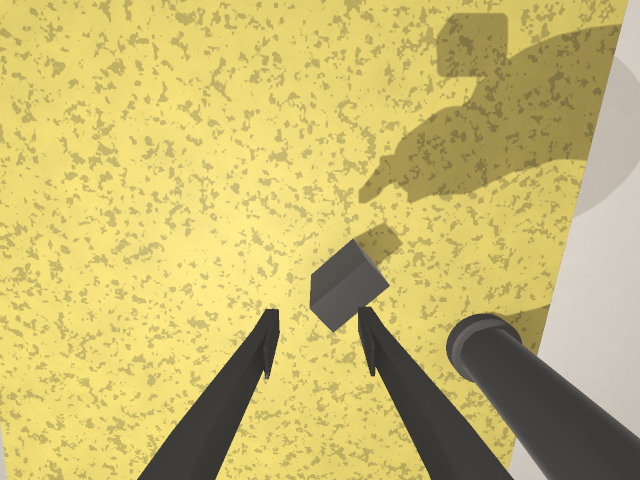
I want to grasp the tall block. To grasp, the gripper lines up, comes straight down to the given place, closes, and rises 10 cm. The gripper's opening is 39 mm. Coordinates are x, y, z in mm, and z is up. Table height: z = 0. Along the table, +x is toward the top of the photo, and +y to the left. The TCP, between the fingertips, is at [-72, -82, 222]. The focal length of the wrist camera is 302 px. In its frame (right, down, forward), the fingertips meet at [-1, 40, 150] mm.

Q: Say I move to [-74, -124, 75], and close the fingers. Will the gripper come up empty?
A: Yes.

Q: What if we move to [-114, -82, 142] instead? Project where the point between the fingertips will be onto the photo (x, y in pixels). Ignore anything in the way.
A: [317, 324]

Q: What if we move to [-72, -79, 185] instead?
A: [313, 292]
